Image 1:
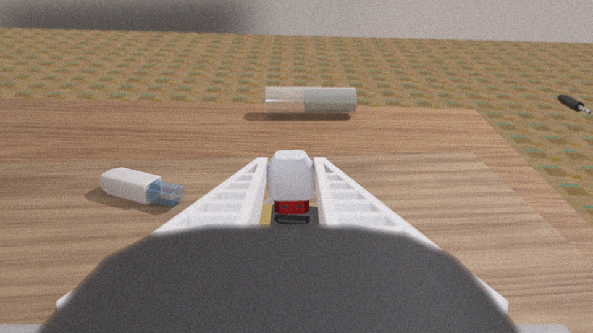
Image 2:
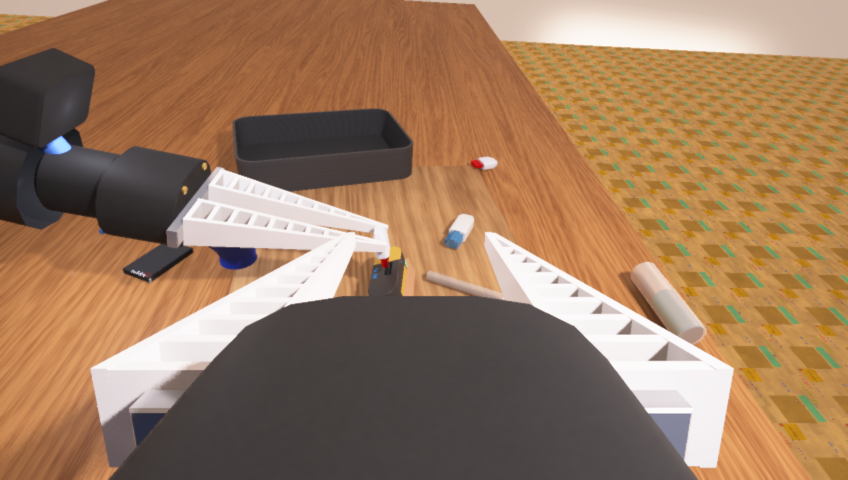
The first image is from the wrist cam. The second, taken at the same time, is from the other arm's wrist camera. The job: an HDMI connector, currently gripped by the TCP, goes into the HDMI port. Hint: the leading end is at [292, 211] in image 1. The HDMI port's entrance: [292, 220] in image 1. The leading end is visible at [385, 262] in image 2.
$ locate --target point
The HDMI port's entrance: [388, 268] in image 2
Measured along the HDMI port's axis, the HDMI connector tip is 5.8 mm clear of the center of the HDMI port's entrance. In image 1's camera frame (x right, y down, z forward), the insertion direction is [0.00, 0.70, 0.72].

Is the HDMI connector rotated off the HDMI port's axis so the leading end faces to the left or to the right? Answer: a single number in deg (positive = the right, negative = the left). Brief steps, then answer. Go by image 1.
Leading end at [292, 211]
20 mm back along its center line: [290, 171]
If it were straight, that would be at [291, 177]
The difference has a component of 0.9 px to the left
At about 2.65 px/mm, that's 0.9 / 2.65 = 0.3 mm
Its rear end leans asin(0.3 / 20) = 1° that way, so its leading end points to the right
Answer: 1
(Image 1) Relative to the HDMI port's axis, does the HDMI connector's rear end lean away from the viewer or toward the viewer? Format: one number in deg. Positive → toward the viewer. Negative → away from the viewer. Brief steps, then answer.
Leading end at [292, 211]
20 mm back along its center line: [290, 171]
If it were straight, that would be at [291, 177]
The difference has a component of 6.9 px away from the viewer
At about 1.93 px/mm, that's 6.9 / 1.93 = 3.6 mm
Its rear end leans asin(3.6 / 20) = 10° that way, so its leading end points toward the viewer
Answer: -10
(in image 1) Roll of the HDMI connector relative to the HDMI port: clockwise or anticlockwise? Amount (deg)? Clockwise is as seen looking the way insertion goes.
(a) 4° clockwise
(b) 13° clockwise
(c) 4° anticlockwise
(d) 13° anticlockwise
c
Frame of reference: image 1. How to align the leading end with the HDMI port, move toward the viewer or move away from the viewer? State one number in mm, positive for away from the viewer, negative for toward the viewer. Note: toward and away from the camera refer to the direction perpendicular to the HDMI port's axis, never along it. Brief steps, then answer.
Image 1: leading end at [292, 211], HDMI port at [292, 220]
Image 2: leading end at [385, 262], HDMI port at [388, 268]
Let g be the gap along the axis, d the offset away from image 1's camera, and s the offset to the right in image 1
s ≈ 0.0 mm
In image 1 it looks 3.6 mm out along the axis: 0.62 g + 0.79 d = 3.6
In image 2 it looks 4.8 mm out along the axis: 0.84 g - 0.14 d - 0.53 s = 4.8
Solving: g = 5.7 mm, d = 0.1 mm
Answer: -0.1
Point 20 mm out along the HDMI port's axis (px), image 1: [291, 187]
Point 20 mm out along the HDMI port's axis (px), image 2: [378, 247]
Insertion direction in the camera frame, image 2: [0.30, 0.79, 0.53]
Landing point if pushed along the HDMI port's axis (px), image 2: [388, 268]
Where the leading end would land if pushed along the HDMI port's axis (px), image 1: [292, 220]
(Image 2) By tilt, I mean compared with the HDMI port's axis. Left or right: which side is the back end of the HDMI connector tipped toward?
Right
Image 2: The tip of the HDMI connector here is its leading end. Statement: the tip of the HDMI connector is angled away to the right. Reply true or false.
false
